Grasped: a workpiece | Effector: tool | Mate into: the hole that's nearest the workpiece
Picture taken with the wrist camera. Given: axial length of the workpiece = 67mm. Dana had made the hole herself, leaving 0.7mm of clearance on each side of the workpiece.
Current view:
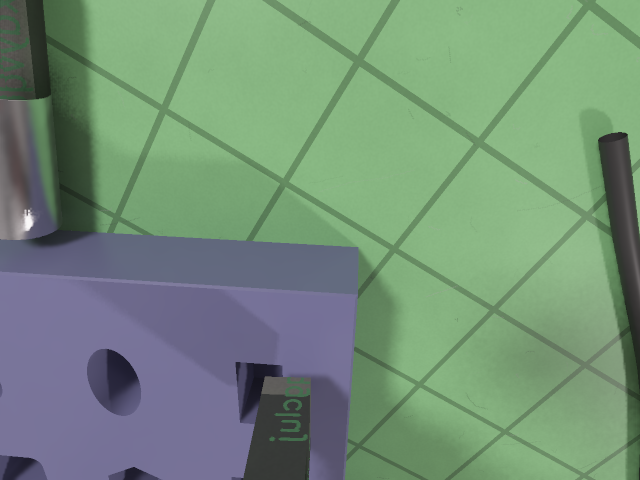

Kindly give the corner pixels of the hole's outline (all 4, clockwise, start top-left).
(235, 361), (282, 365), (283, 426), (239, 422)

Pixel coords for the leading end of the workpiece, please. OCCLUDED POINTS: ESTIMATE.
(288, 409)

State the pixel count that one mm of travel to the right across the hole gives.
3.4

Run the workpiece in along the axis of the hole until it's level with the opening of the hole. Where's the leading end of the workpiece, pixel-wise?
(293, 386)

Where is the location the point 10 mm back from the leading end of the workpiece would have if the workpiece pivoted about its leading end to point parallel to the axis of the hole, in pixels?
(282, 440)

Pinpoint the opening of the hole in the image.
(260, 395)

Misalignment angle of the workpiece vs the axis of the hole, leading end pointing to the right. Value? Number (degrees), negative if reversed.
-2

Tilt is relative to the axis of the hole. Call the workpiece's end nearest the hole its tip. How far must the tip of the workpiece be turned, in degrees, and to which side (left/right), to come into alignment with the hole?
2 degrees, right

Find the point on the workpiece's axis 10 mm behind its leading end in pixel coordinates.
(285, 438)

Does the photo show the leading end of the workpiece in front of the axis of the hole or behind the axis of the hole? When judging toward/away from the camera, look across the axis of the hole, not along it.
in front

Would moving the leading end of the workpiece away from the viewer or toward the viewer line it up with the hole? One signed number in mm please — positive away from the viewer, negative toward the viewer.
6.0

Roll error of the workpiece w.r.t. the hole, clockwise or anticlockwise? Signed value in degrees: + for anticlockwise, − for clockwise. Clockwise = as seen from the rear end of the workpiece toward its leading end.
1

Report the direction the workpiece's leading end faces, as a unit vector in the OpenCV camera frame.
[0.02, -0.34, 0.94]

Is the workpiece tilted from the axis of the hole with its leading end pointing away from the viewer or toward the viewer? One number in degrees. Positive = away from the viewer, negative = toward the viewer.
7

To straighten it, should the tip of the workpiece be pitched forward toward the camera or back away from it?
The tip should be pitched forward toward the camera.
